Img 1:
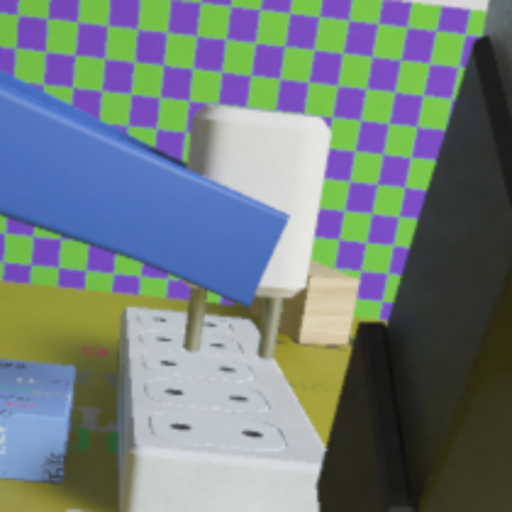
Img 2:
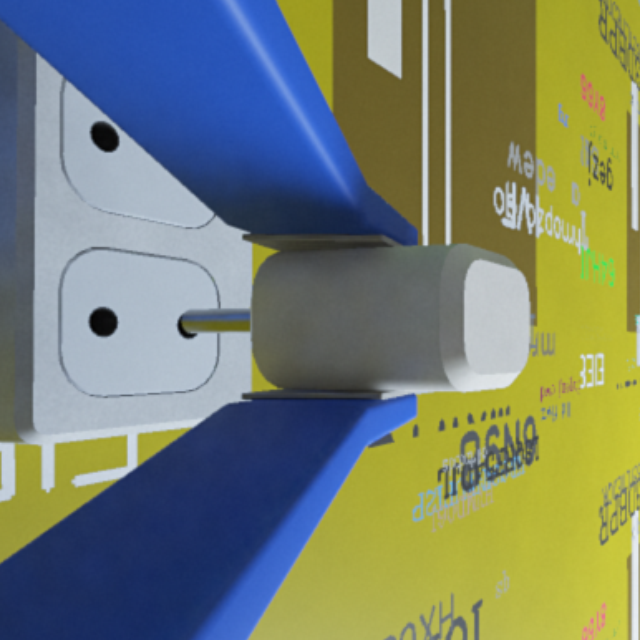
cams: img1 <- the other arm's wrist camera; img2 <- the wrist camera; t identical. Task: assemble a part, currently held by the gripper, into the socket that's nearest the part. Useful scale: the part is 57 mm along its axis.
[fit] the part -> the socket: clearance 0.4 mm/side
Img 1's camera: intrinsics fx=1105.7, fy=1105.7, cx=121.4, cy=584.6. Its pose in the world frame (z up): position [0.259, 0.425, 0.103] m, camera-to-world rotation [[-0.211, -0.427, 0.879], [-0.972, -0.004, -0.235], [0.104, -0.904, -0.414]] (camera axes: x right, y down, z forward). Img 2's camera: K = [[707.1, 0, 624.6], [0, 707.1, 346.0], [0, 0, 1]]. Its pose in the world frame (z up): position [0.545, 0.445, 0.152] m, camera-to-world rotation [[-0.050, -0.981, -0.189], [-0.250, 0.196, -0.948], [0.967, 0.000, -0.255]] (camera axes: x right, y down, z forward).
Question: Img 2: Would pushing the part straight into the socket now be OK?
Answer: Yes. It's lined up and straight, so guide it straight in.
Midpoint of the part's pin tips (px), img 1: [228, 354]
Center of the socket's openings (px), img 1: [216, 430]
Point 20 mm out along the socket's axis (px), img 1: [227, 355]
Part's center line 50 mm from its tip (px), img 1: [257, 145]
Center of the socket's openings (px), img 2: [148, 324]
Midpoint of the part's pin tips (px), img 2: [230, 323]
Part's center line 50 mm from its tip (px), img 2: [462, 320]
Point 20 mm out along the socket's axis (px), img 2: [229, 323]
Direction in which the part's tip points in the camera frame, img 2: [-0.97, 0.00, 0.26]
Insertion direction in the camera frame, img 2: [-0.97, 0.00, 0.26]
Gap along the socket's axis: 20.2 mm
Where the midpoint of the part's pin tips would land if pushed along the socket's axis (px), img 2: [149, 324]
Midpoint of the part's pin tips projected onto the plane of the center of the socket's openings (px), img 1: [217, 430]
